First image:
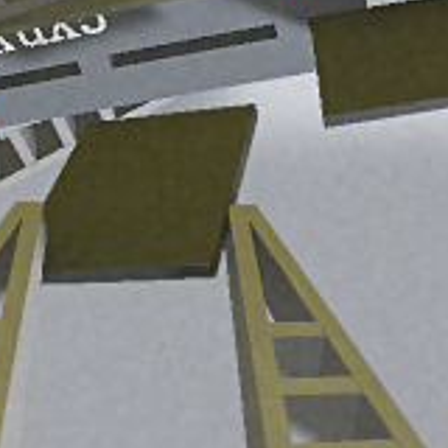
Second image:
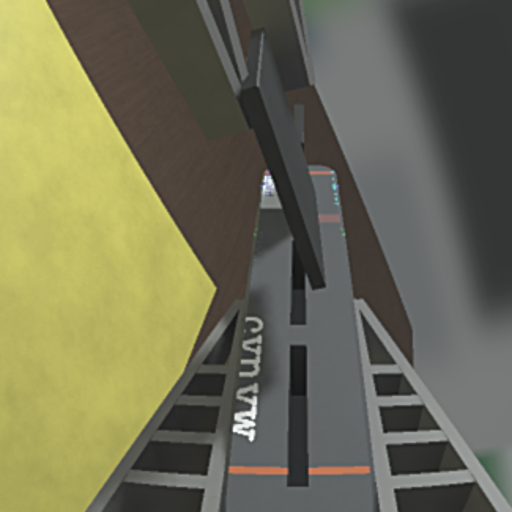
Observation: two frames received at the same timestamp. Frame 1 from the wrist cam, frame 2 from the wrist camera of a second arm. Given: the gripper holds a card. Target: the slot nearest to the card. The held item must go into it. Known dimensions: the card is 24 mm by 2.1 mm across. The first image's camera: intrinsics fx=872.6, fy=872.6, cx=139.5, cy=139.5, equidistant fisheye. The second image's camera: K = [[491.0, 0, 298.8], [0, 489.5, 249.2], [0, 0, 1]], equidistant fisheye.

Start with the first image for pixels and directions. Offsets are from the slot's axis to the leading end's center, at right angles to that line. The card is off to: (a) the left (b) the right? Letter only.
a
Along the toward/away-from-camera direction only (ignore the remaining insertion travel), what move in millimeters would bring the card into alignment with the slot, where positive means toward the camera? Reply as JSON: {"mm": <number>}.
{"mm": 3}
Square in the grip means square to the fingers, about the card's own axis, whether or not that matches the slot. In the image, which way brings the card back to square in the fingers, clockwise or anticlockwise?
clockwise
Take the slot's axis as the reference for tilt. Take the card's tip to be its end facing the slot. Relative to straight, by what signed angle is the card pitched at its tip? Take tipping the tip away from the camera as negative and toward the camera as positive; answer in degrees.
-13°
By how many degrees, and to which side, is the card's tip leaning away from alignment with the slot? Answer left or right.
11 degrees, right
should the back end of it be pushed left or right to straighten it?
right
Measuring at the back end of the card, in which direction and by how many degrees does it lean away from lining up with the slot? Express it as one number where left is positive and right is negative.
+11°
